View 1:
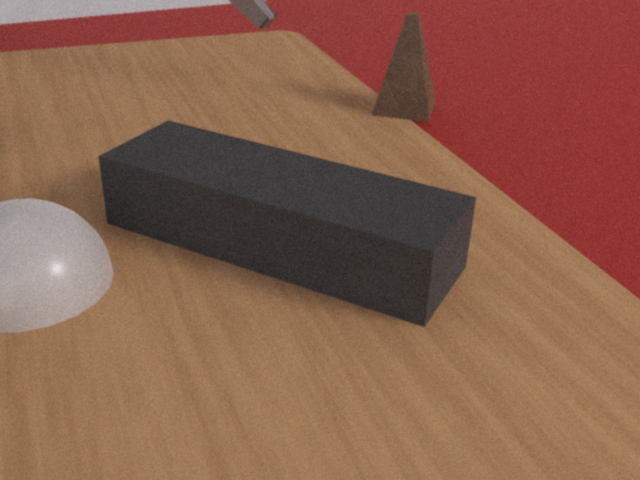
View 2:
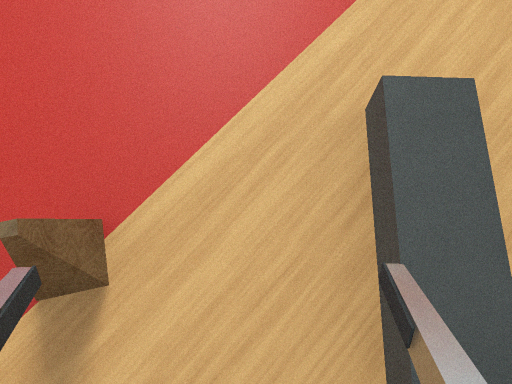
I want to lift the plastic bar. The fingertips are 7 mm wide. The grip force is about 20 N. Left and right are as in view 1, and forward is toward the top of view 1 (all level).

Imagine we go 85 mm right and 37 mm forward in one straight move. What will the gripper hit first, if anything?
Nothing
